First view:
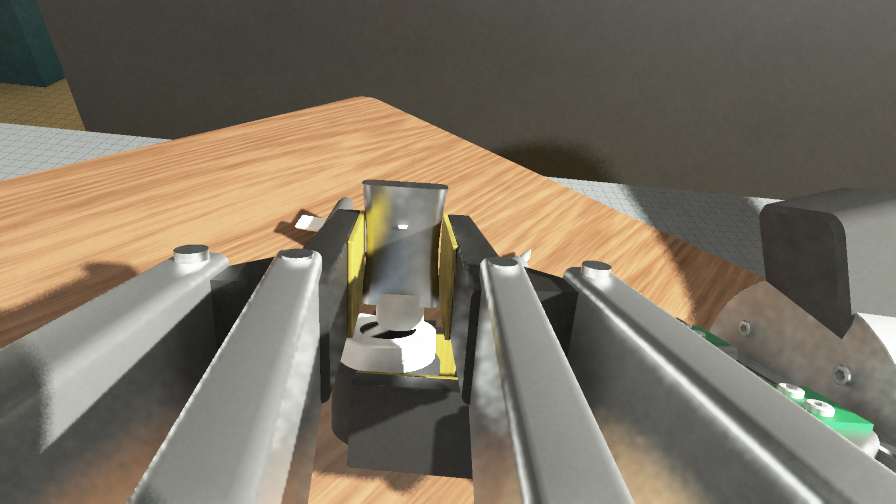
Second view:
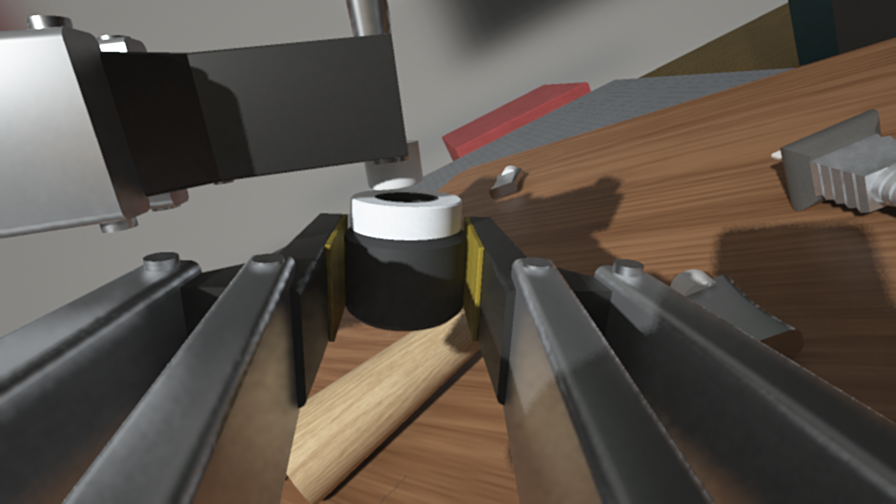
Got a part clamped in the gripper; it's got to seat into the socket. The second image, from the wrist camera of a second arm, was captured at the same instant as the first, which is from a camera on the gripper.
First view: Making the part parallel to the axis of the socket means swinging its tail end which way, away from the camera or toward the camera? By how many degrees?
Away, 9°

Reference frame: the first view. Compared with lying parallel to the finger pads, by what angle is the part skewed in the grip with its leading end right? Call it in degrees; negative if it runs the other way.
0

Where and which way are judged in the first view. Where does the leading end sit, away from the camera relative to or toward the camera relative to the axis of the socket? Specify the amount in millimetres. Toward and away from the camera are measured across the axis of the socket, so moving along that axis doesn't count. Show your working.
The first view: leading end at [399, 320], socket at [388, 329]
The second view: leading end at [396, 184], socket at [406, 197]
Let g be the gap along the axis, d the offset away from the first view's camera, and s the offset to the right in the first view
s ≈ 2.9 mm
In the first view it looks 2.3 mm out along the axis: 0.95 g + 0.32 d = 2.3
In the second view it looks -2.4 mm across the axis (right is positive): 1.0 d + 0.07 s = -2.4
Solving: g = 3.3 mm, d = -2.6 mm
Answer: Toward, 2.6 mm
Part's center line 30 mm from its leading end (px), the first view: [404, 205]
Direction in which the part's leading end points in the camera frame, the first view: [-0.07, 0.95, 0.31]
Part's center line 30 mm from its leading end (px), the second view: [373, 34]
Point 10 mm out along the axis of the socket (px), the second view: [407, 152]
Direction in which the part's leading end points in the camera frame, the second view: [0.12, 0.95, 0.30]
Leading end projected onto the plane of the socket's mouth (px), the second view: [395, 199]
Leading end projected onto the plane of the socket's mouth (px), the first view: [399, 332]

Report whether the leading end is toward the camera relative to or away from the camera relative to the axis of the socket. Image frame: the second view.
Toward

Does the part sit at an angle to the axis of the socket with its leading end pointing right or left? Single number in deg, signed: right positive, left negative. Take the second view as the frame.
9
